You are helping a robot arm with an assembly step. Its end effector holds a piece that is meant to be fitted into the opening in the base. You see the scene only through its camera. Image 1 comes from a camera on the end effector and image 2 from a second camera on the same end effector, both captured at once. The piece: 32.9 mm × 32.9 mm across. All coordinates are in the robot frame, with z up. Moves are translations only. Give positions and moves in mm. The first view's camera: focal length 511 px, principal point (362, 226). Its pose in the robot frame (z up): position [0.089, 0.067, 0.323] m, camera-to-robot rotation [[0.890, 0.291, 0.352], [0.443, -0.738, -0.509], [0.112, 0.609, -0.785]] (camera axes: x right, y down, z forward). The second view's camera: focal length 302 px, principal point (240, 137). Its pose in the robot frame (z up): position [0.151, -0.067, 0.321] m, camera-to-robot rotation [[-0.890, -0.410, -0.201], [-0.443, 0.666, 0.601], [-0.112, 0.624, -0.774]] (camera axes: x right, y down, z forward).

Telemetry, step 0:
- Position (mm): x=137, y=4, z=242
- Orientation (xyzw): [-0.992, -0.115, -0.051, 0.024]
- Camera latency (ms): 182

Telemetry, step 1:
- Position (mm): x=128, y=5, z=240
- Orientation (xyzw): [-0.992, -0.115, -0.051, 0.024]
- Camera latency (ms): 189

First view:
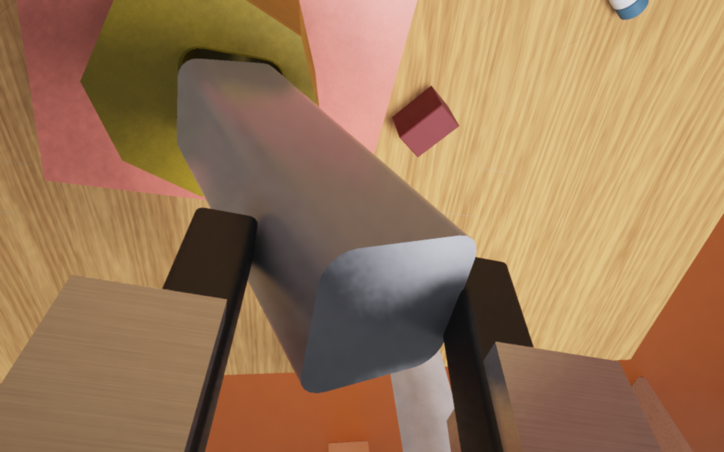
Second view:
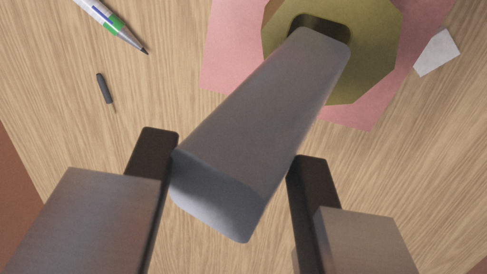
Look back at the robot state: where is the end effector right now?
x=128, y=5, z=240

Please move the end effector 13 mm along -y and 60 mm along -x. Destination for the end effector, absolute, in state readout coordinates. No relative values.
x=68, y=-8, z=240

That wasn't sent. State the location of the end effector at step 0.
x=137, y=4, z=242
